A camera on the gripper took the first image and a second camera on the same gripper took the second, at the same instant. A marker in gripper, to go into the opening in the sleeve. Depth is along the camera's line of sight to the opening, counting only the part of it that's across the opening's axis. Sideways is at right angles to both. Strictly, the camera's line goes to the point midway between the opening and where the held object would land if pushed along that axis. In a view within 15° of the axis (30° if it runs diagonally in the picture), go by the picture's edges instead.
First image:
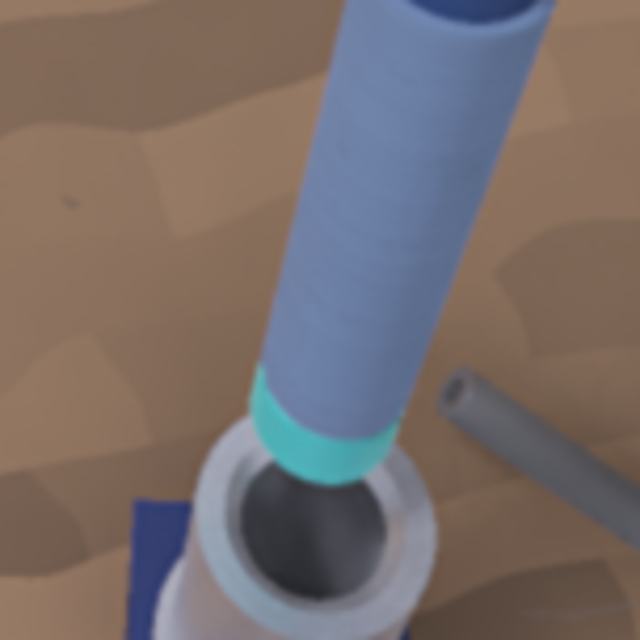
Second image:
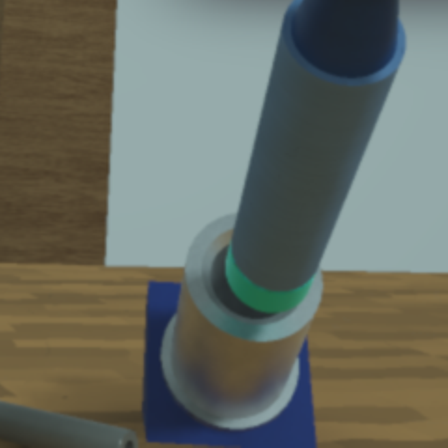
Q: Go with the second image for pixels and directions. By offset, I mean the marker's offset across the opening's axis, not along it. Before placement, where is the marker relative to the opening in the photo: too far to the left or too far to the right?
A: It's too far to the right.
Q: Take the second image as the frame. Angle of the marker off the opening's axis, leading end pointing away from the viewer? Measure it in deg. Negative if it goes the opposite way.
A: 3
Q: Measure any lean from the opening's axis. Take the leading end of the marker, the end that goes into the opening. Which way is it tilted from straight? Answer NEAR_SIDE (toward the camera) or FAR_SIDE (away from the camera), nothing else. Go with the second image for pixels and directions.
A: FAR_SIDE
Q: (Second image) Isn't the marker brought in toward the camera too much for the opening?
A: Yes
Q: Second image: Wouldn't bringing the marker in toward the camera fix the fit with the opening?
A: No
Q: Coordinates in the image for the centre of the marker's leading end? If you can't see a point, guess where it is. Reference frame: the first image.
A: [321, 417]
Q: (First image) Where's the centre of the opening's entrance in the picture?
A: [315, 517]
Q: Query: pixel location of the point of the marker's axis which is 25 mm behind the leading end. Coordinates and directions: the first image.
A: [357, 299]
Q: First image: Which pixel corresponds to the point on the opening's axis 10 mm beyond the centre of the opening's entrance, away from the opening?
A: [327, 482]
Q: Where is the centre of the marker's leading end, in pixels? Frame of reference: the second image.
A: [268, 272]
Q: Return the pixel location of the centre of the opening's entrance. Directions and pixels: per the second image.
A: [253, 274]
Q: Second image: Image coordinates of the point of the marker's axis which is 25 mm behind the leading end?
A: [287, 212]
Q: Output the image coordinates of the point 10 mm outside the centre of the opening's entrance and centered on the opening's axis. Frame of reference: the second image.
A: [260, 250]
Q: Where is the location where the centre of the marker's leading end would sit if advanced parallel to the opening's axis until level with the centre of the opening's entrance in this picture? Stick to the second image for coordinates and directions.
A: [258, 302]
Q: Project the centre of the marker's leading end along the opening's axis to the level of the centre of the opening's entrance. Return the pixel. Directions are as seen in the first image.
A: [306, 465]
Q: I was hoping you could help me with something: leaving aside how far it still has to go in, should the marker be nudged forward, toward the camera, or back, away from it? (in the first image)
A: forward
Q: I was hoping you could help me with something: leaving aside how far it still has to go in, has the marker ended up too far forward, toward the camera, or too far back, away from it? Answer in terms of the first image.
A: back
